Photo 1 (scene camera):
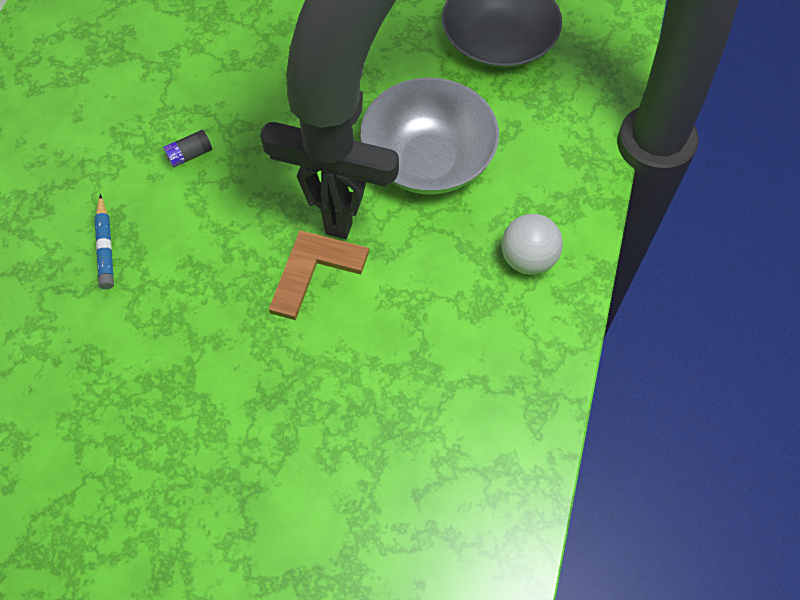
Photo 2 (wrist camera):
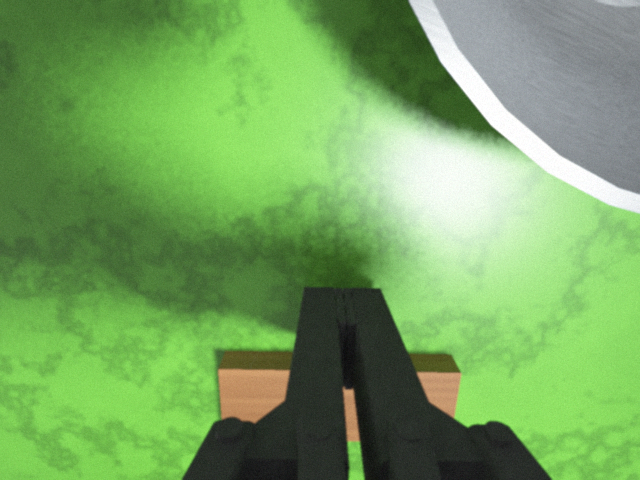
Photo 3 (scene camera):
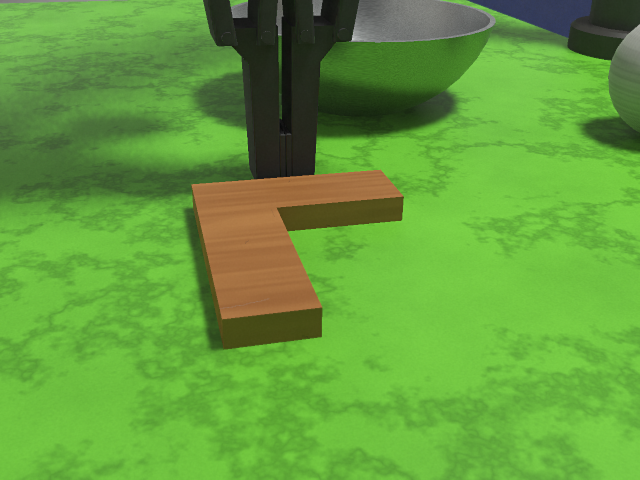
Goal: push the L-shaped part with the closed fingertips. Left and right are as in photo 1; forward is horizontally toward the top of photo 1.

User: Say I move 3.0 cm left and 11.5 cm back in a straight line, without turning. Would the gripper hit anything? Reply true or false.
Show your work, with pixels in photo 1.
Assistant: Path of the gripper's tip: (339, 228) to (307, 323)
Height above the table: 0.5 cm to 0.5 cm
After 0.6 cm, a finger hits the L-shaped part at (334, 239).
Answer: true
